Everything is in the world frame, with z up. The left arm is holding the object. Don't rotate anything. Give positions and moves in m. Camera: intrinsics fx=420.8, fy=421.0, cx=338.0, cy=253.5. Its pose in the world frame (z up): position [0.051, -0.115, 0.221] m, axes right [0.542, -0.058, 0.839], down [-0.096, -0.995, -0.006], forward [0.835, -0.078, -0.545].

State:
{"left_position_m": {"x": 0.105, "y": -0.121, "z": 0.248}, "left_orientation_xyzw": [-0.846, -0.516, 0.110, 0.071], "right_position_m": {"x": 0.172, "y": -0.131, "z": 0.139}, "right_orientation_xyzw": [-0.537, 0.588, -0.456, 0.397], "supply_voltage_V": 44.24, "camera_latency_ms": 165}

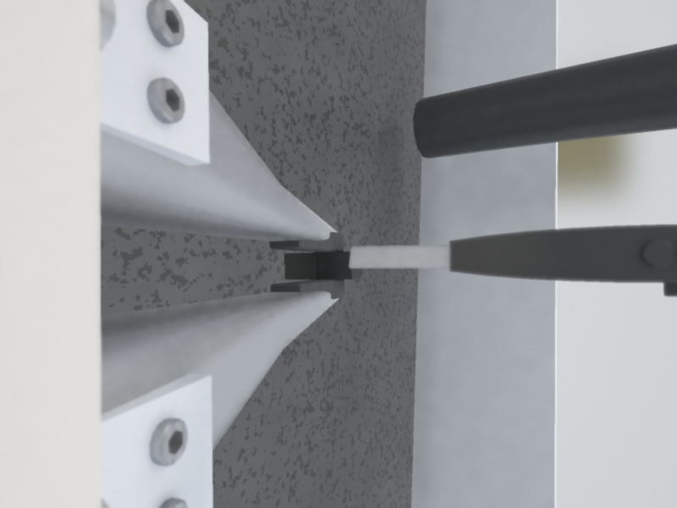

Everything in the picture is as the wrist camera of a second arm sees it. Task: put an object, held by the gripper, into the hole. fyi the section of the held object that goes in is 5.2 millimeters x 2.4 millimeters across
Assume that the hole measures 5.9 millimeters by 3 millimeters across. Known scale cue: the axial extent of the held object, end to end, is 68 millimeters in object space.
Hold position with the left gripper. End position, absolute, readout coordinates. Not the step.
{"x": 0.105, "y": -0.121, "z": 0.248}
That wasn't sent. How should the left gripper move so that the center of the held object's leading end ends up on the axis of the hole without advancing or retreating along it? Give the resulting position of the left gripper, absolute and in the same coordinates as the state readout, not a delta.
{"x": 0.192, "y": -0.132, "z": 0.224}
